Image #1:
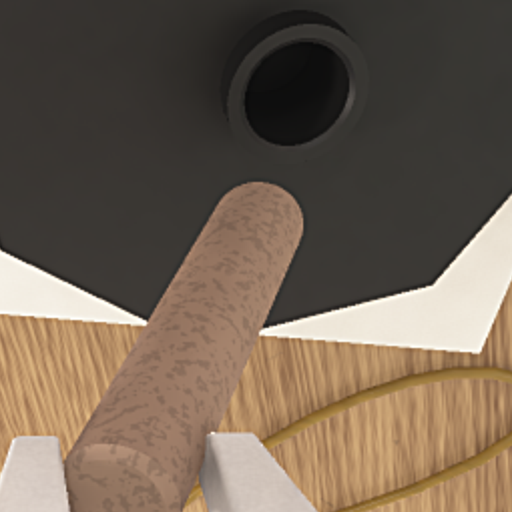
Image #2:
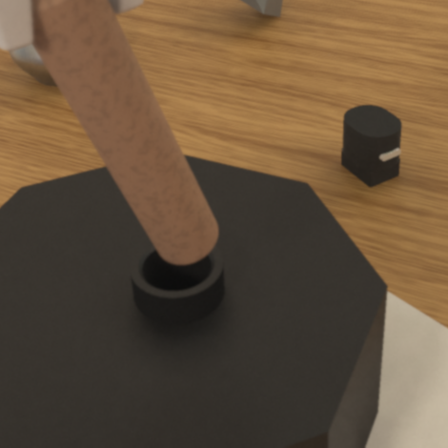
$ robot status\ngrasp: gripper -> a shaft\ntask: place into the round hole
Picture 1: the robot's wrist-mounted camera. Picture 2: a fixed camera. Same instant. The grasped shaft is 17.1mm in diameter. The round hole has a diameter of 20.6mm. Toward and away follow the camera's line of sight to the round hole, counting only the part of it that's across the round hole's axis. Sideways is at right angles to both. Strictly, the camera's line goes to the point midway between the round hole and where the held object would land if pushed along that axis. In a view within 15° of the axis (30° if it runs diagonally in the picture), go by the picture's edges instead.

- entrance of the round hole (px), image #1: (297, 97)
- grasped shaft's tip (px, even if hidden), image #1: (258, 222)
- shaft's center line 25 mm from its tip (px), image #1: (229, 278)
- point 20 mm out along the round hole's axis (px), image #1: (317, 130)
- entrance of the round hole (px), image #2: (176, 264)
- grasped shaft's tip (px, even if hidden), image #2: (188, 239)
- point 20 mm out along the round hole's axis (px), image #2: (171, 211)
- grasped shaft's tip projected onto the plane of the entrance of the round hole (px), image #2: (194, 306)
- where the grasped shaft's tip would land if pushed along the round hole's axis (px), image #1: (240, 174)

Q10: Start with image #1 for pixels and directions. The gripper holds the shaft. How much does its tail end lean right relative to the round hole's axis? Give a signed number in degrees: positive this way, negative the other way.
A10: -18

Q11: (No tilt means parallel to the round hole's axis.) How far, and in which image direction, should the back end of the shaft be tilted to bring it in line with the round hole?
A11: 18° to the right

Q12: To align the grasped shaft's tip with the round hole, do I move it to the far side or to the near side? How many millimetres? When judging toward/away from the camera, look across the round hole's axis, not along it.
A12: near side, 9 mm

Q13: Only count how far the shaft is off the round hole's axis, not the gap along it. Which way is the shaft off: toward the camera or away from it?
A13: Away from the camera, 9 mm.

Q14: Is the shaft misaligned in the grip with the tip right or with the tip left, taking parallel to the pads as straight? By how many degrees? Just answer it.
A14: right, 26°
